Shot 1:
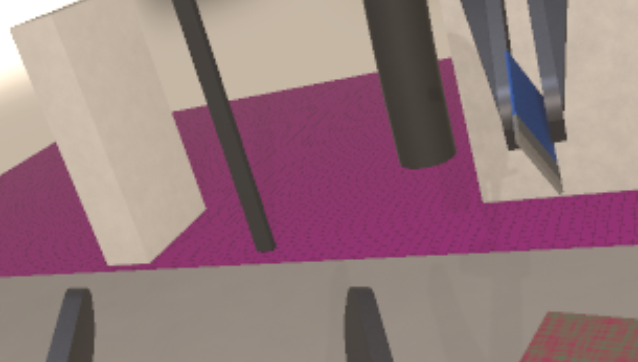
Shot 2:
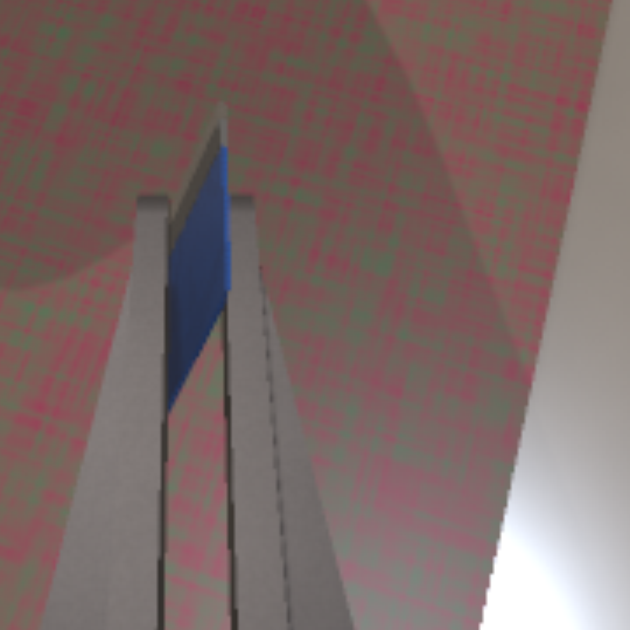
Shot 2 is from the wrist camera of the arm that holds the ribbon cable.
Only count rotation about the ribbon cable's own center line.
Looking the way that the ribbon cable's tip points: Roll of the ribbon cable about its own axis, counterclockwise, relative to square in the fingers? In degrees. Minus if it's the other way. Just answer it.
-20
